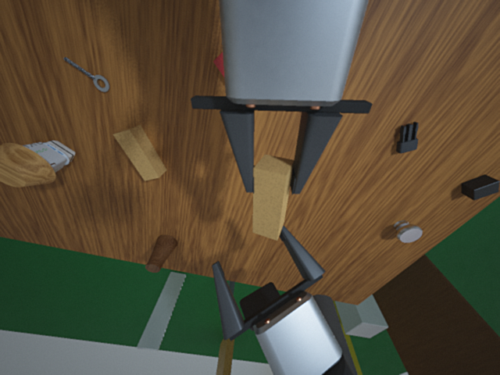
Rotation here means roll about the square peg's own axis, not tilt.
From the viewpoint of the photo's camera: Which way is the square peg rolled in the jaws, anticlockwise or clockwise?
Clockwise
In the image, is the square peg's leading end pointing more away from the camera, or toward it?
Away
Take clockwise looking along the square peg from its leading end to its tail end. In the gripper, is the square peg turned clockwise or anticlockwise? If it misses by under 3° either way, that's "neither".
Anticlockwise
